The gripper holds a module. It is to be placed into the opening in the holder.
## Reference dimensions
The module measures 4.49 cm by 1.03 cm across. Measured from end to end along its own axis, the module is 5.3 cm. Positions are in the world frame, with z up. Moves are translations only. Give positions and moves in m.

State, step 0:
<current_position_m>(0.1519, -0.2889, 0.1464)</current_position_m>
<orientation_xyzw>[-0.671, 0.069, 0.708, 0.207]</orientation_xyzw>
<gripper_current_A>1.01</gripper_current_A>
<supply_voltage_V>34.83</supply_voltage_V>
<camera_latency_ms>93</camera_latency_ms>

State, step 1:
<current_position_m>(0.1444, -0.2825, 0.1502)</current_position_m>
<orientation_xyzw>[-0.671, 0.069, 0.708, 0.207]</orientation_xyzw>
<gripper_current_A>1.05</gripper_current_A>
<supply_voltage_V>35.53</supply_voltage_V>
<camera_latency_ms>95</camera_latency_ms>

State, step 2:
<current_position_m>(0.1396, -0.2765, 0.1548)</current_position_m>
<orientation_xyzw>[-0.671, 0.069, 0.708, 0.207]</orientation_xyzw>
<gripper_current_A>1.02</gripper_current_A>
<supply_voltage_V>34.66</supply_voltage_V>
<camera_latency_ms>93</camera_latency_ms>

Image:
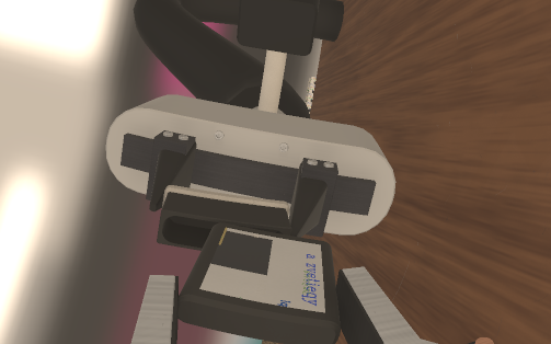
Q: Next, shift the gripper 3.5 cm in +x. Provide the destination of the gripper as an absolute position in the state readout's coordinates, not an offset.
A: (0.1746, -0.2765, 0.1548)
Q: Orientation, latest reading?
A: [-0.671, 0.069, 0.708, 0.207]
